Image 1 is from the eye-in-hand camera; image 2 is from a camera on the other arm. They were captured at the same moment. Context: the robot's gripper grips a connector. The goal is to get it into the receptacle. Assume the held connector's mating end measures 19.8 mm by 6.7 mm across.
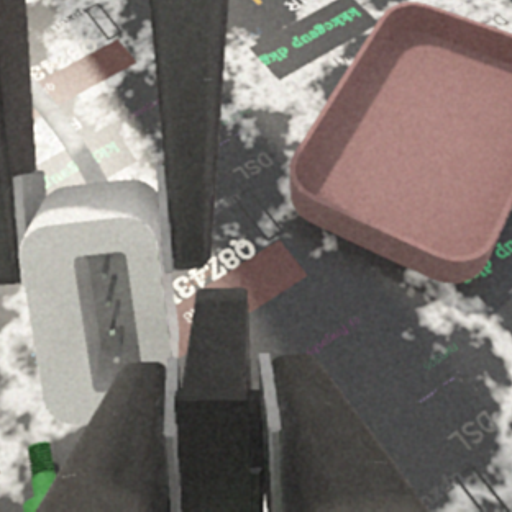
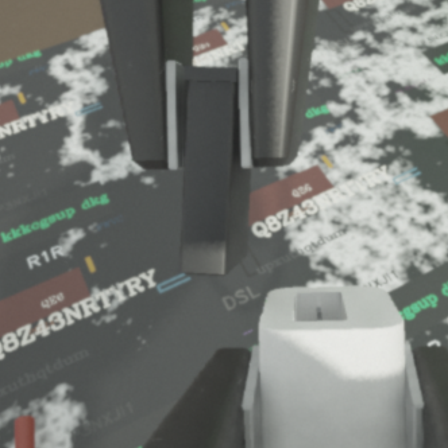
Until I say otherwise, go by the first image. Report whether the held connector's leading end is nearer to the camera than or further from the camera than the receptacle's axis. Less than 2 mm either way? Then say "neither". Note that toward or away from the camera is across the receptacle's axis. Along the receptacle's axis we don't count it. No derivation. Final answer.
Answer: neither

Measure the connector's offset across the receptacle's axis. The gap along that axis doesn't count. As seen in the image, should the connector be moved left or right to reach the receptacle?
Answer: Left

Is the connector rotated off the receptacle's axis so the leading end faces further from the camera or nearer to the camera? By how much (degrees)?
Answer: Nearer, 0.6°

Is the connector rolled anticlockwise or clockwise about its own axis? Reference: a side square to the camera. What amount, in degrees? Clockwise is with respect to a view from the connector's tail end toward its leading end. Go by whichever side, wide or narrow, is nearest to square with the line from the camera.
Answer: Anticlockwise, 6.2°

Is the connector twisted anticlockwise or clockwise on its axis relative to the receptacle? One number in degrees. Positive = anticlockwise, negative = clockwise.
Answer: -3.7

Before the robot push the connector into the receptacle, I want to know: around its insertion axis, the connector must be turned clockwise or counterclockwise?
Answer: Counterclockwise

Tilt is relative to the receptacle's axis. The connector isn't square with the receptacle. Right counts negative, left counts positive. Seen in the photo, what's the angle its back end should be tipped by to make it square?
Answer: -3.7°

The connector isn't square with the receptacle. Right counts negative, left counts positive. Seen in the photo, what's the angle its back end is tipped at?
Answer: 3.7°
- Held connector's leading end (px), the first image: x=225, y=357
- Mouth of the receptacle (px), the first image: x=109, y=323
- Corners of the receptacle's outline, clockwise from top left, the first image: x=72, y=256, x=125, y=250, x=145, y=387, x=93, y=393
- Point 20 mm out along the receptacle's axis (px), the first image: x=93, y=400
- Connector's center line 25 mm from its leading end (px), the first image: x=217, y=474
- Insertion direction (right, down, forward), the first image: [0.01, -0.20, 0.98]
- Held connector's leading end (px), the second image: x=216, y=264
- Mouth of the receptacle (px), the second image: x=319, y=305
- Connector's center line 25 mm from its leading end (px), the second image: x=223, y=98
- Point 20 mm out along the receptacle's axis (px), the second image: x=316, y=167
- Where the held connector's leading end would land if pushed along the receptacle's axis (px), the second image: x=216, y=302
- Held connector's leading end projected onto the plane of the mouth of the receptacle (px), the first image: x=223, y=337

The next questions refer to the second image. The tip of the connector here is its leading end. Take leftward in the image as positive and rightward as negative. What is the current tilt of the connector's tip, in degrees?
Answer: 3.7°

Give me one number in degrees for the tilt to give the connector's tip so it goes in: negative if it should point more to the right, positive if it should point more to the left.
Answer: -3.7°

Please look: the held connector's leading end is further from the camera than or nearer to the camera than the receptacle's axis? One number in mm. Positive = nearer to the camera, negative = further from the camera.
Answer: -5
